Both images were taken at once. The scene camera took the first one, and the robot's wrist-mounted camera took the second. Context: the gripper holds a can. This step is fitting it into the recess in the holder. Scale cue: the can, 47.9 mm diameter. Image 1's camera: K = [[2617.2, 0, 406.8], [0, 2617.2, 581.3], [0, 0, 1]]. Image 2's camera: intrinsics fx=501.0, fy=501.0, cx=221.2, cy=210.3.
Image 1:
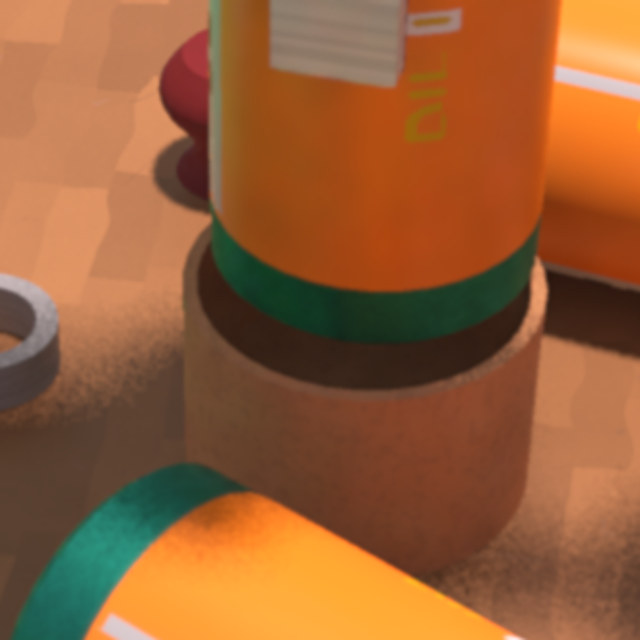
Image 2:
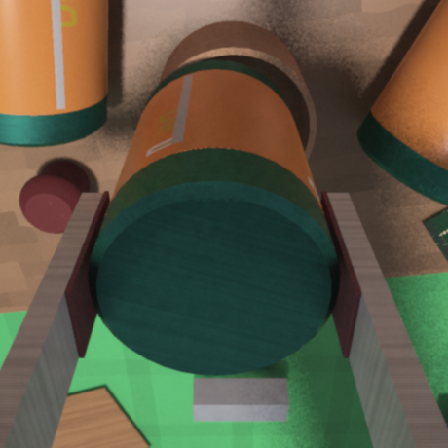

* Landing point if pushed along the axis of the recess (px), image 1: (373, 261)
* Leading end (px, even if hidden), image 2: (217, 134)
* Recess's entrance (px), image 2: (232, 132)
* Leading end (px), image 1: (374, 249)
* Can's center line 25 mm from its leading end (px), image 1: (380, 106)
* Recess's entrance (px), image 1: (364, 281)
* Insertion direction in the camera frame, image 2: [0.00, -0.54, 0.84]
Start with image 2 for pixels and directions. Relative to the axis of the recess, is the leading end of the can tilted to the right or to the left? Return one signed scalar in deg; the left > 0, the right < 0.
0.0
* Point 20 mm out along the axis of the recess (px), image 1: (369, 169)
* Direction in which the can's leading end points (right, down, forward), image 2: [0.00, -0.54, 0.84]
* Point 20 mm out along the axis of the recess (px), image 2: (233, 161)
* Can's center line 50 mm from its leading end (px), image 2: (215, 223)
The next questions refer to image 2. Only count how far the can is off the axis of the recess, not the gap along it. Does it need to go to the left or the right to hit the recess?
right
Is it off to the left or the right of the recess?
left
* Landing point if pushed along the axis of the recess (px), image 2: (217, 131)
